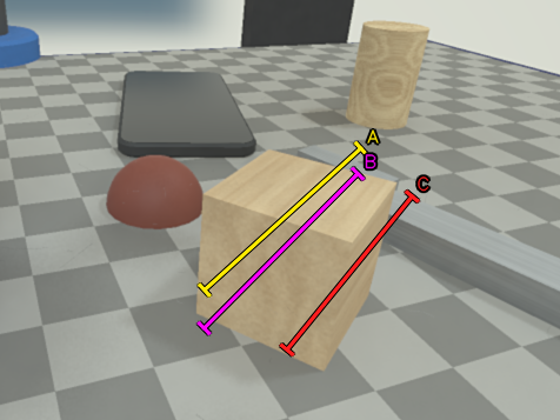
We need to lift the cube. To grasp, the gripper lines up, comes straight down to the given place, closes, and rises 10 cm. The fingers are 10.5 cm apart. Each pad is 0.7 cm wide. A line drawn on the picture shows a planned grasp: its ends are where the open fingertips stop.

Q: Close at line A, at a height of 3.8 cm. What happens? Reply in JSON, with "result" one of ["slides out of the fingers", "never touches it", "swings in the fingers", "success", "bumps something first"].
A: {"result": "success"}
